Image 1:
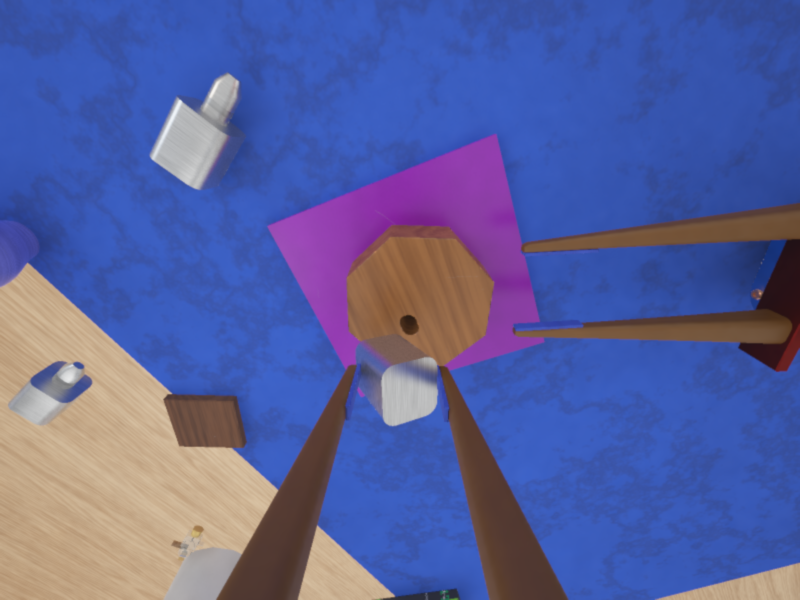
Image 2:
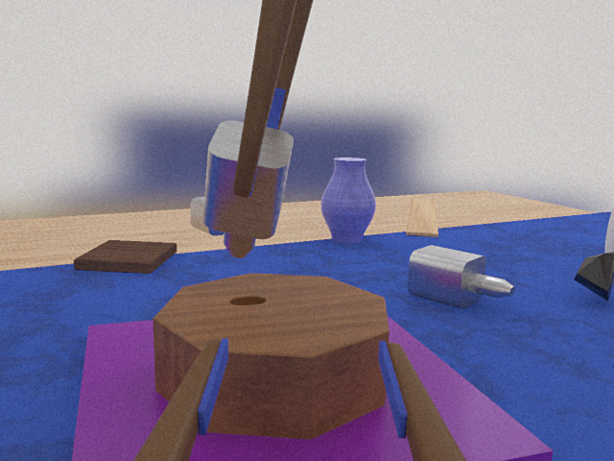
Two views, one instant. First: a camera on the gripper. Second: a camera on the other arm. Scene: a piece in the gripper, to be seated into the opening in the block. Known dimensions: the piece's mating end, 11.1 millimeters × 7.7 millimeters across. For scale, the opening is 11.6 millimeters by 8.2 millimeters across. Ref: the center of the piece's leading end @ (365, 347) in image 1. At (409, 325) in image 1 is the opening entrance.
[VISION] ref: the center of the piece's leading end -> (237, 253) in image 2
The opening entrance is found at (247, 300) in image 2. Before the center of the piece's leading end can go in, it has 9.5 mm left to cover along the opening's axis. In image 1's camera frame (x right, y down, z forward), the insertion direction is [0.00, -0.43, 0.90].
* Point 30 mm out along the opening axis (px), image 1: (411, 361)
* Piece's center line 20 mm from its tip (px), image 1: (382, 364)
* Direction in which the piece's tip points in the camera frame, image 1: [-0.44, -0.22, 0.87]
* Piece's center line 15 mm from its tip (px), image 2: (242, 221)
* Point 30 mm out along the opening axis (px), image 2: (248, 208)
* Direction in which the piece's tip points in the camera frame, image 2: [-0.17, 0.76, 0.63]
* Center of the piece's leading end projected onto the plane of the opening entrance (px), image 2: (237, 279)
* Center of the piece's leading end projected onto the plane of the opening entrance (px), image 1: (367, 337)
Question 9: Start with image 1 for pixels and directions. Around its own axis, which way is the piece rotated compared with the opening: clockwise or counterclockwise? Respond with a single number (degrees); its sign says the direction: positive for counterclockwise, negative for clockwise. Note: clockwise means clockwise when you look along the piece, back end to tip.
-22
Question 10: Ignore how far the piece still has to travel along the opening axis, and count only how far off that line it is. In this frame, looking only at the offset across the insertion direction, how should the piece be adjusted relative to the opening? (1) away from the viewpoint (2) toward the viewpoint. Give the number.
2
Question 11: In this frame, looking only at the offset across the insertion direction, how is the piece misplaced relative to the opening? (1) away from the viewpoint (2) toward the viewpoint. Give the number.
1
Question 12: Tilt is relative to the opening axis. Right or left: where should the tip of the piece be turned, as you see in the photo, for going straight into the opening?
right
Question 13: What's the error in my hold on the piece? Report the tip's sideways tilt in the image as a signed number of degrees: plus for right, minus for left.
-25°
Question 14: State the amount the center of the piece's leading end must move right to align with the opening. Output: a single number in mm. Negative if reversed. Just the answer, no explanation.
20.4
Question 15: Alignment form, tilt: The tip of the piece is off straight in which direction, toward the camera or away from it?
The tip is off straight by 13° away from the camera.
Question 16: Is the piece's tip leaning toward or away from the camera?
It's leaning away from the camera.
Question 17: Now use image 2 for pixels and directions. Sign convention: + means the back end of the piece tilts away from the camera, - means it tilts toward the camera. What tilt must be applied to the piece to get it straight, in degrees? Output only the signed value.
+28
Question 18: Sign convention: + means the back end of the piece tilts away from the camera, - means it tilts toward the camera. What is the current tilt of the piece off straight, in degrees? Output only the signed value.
-28
